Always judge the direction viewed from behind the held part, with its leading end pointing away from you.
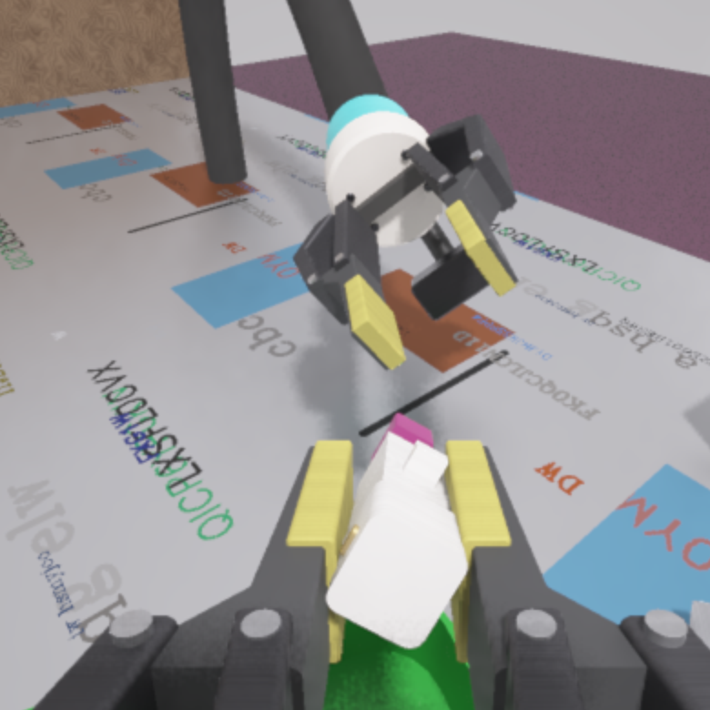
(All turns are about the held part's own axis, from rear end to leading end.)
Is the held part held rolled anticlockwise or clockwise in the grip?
clockwise
